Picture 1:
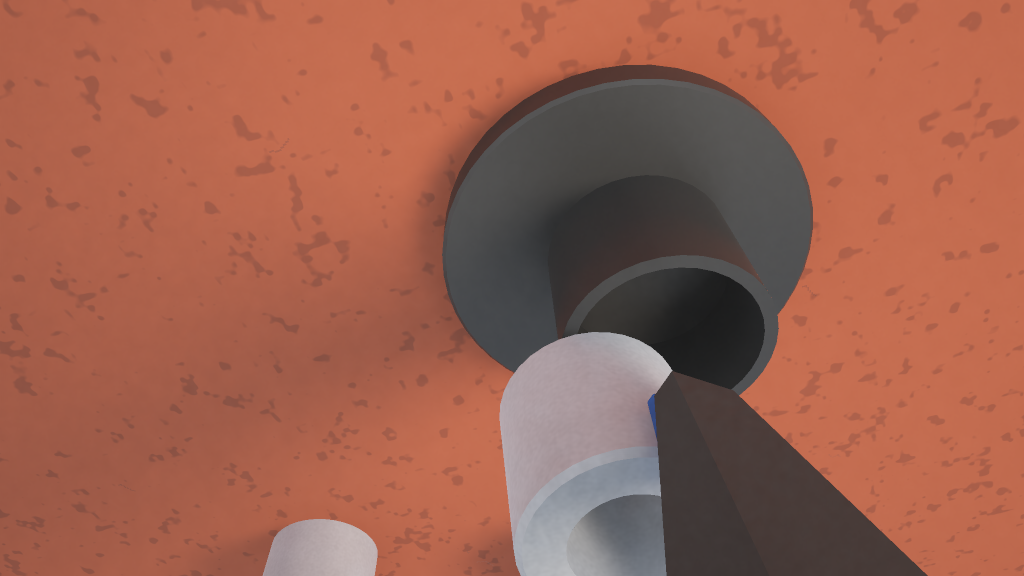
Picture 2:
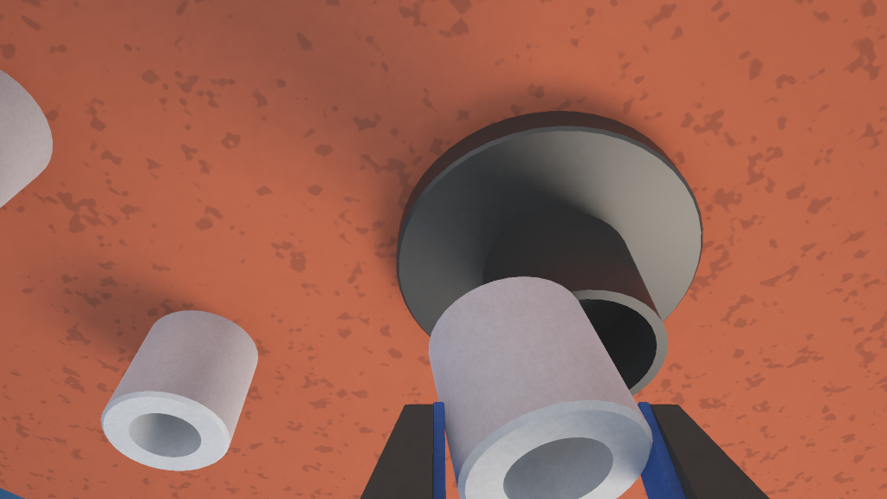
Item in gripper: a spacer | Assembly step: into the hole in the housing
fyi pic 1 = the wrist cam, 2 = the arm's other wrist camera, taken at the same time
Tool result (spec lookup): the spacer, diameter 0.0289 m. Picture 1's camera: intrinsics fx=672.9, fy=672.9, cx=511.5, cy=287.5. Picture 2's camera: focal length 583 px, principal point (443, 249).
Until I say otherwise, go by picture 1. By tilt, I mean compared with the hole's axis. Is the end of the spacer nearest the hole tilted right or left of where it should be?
left
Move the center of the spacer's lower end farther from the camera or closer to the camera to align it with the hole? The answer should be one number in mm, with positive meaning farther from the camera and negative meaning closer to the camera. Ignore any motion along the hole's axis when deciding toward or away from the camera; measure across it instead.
-7.1
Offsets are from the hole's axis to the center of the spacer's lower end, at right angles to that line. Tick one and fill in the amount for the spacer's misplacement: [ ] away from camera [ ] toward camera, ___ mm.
Away from camera, 7.1 mm
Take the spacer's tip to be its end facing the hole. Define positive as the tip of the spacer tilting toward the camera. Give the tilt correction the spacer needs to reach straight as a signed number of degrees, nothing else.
8
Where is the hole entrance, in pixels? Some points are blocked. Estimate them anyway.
(668, 347)
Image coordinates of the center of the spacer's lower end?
(589, 411)
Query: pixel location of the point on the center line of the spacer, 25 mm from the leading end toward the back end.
(627, 529)
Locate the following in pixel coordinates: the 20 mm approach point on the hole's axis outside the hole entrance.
(703, 446)
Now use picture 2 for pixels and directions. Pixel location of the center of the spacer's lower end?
(507, 340)
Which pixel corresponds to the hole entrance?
(578, 357)
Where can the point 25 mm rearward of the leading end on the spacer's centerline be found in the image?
(552, 459)
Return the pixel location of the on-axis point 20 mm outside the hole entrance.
(603, 447)
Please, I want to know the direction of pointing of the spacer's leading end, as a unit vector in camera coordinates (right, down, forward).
[-0.17, -0.56, 0.81]
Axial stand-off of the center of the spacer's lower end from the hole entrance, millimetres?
2.5 mm
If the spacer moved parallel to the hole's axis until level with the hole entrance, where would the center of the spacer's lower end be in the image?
(506, 331)
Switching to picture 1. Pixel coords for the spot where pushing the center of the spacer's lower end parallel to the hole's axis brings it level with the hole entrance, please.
(587, 400)
